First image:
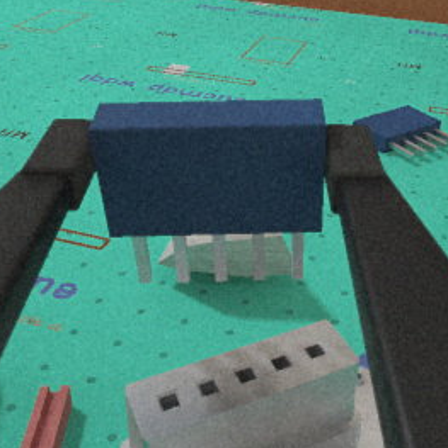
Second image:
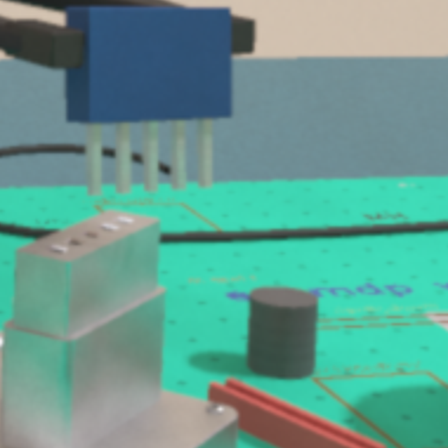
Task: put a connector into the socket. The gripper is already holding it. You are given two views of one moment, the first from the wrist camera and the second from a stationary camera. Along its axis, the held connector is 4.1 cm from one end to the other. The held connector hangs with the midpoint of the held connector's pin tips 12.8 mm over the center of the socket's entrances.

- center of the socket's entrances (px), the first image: (246, 373)
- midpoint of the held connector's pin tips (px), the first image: (221, 277)
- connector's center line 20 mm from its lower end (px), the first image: (216, 204)
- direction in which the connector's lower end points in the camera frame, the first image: [0.00, 0.84, 0.55]
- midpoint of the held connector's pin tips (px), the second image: (150, 191)
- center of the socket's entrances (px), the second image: (90, 234)
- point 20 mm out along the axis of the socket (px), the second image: (94, 148)
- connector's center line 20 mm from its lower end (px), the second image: (150, 101)
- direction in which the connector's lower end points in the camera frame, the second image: [0.00, 1.00, -0.07]
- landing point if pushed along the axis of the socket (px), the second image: (148, 247)
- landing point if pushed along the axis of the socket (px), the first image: (221, 323)
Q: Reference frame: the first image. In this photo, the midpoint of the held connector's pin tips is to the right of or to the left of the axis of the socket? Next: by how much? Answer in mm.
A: left, 5.1 mm
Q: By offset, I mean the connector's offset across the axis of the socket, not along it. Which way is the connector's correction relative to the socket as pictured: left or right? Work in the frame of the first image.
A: Right
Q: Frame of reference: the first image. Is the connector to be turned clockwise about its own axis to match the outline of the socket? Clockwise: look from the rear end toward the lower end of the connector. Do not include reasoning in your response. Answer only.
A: no
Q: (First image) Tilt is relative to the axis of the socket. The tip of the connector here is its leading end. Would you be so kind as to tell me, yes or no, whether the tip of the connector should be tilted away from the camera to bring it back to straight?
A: No
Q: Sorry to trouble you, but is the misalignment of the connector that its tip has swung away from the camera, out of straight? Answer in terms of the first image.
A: Yes
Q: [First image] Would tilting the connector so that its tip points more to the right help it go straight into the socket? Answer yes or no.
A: no
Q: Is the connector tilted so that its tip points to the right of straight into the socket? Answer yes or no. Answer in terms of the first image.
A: yes
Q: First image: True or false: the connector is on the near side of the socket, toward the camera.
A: False
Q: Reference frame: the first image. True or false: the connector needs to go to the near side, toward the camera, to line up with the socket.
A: True
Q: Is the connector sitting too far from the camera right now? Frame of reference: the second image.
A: No
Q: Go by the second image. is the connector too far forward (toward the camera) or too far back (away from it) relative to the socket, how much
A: too far forward, 7.8 mm
